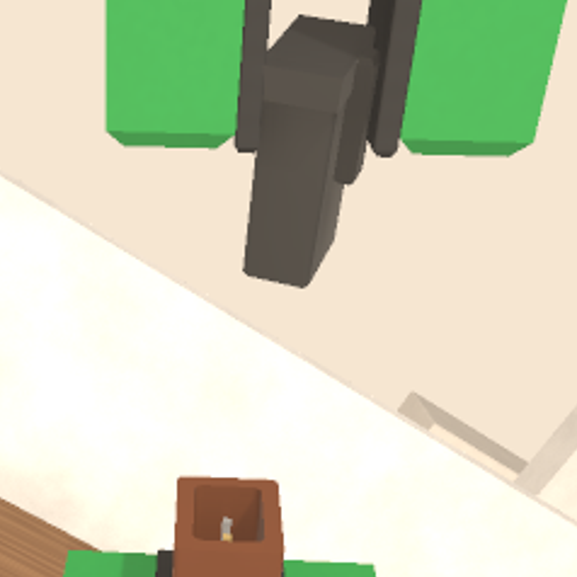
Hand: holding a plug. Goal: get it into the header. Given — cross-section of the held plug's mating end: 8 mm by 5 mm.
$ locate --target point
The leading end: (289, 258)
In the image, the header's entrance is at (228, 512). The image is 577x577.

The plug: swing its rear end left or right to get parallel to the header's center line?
Left
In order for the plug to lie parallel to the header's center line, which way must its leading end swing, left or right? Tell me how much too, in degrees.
2° right
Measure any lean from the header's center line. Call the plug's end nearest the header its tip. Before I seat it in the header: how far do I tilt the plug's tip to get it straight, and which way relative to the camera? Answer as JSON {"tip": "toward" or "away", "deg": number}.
{"tip": "toward", "deg": 10}
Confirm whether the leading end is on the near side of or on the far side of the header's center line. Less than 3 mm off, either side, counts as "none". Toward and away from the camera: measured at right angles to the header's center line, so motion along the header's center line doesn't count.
Far side
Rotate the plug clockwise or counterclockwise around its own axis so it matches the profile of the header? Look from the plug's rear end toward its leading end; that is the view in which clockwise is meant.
Counterclockwise
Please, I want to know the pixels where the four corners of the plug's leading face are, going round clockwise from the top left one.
(272, 227), (335, 240), (306, 291), (240, 276)
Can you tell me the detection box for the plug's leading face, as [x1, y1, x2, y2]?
[240, 227, 335, 291]
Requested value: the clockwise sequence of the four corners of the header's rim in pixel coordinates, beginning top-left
(194, 484), (261, 487), (265, 542), (192, 539)
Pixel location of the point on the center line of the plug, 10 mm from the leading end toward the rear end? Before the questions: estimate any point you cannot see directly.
(309, 118)
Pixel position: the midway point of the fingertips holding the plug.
(309, 134)
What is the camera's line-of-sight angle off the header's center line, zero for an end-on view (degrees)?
59
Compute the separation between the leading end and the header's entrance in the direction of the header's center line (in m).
0.019
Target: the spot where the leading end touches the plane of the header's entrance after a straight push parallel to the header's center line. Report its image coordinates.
(264, 483)
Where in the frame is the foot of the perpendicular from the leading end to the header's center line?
(248, 280)
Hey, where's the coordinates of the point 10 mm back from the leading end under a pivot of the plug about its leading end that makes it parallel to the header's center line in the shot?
(305, 109)
